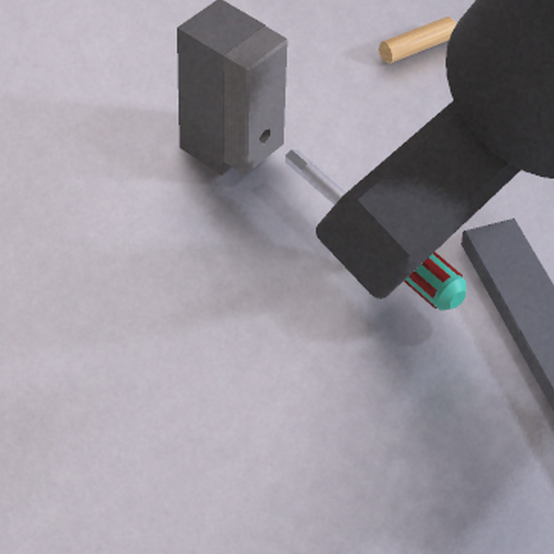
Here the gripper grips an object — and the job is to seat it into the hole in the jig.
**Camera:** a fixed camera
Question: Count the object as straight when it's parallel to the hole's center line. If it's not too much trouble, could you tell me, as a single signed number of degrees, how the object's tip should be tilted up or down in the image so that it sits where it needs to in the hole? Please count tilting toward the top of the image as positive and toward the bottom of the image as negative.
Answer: -7°

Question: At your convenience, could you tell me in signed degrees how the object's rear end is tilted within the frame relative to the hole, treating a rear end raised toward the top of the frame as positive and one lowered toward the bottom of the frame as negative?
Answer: -7°

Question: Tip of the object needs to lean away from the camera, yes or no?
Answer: No
